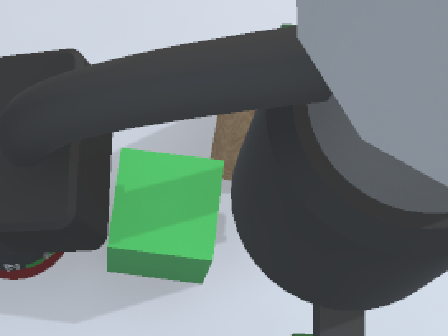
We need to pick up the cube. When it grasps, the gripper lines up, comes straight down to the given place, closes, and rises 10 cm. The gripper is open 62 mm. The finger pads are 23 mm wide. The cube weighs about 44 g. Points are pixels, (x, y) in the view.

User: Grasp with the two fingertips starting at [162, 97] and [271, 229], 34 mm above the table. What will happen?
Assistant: It slips out as the fingers close.
